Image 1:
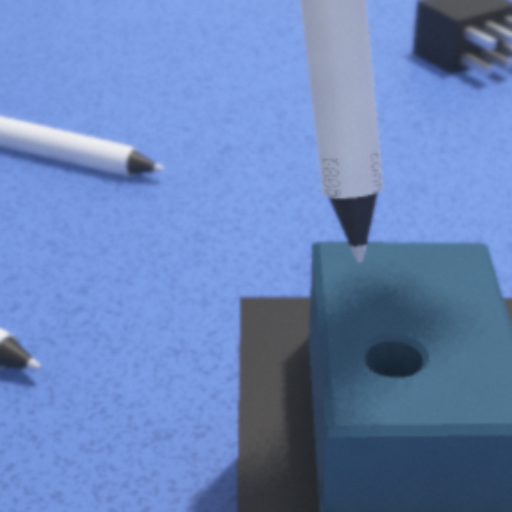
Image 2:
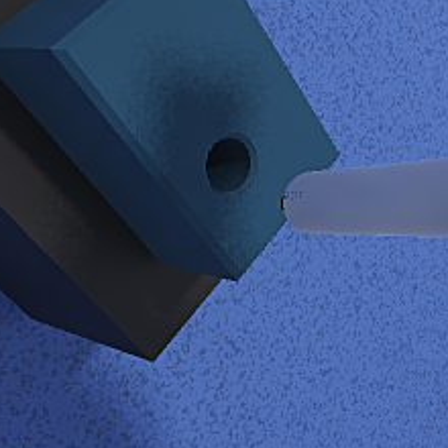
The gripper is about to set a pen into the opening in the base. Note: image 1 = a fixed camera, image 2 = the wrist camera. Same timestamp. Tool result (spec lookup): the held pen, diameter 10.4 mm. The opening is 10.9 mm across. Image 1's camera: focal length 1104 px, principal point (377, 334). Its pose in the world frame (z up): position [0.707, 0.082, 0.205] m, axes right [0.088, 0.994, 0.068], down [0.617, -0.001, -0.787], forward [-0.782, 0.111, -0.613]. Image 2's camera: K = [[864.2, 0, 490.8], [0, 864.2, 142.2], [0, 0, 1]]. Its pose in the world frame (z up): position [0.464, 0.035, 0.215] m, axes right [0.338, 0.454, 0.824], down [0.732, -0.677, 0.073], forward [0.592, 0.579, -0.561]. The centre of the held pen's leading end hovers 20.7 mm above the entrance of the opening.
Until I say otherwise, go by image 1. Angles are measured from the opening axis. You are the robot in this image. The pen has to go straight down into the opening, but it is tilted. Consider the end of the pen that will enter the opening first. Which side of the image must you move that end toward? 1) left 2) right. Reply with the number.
1
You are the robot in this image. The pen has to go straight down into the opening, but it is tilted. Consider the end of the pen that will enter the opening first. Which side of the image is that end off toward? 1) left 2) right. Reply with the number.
2
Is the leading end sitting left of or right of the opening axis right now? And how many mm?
left, 7.5 mm
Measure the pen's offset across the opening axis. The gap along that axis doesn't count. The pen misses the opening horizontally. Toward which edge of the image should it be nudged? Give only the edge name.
right
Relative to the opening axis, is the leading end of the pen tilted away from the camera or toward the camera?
toward
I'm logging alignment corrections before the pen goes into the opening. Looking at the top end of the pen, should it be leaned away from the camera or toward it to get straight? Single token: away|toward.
toward
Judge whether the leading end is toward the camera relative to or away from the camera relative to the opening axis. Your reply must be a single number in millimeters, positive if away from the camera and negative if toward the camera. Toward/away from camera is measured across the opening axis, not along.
-0.8
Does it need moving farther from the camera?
Yes.
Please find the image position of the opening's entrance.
(394, 355)
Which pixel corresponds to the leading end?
(360, 261)
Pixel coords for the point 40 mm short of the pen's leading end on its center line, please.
(335, 22)
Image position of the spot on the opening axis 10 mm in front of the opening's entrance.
(398, 311)
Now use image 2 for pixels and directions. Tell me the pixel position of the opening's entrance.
(232, 165)
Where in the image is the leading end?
(280, 204)
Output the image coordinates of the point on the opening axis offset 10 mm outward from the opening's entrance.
(266, 170)
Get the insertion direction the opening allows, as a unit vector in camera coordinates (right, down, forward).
[-0.82, -0.07, 0.56]
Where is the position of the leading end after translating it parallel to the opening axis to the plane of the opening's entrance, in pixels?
(206, 191)
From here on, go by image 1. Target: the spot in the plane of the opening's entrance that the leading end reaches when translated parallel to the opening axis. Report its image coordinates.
(353, 354)
